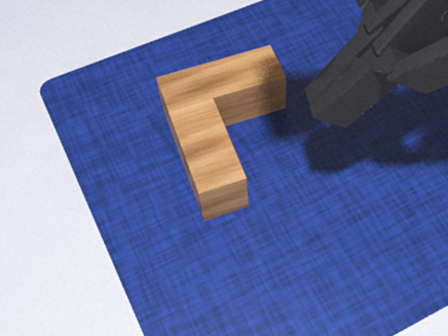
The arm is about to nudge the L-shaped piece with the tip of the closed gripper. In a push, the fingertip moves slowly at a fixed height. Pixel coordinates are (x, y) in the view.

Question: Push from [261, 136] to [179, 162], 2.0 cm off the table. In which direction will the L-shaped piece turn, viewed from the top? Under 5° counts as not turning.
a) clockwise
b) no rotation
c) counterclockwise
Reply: a
